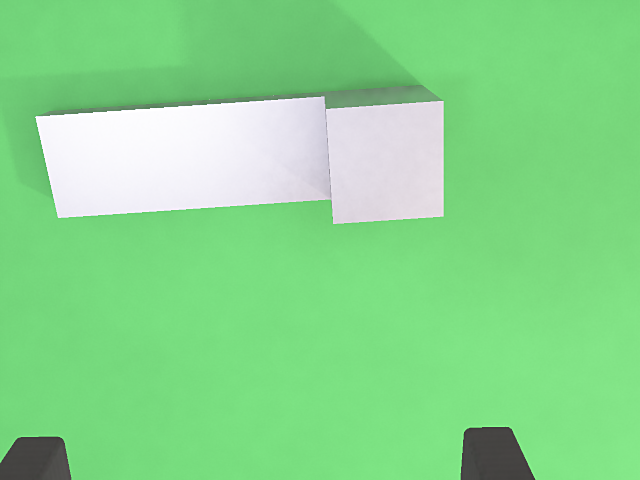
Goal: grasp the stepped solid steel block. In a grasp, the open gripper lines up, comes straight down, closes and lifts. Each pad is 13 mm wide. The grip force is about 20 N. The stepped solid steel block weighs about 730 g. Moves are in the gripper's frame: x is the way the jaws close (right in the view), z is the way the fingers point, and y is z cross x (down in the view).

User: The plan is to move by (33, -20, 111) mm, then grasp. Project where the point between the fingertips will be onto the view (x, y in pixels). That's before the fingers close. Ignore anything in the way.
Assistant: (383, 190)

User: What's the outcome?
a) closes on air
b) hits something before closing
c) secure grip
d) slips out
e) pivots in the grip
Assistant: c

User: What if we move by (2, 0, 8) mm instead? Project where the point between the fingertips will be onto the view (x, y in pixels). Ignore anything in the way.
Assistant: (277, 437)

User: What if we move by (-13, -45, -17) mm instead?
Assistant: (144, 279)
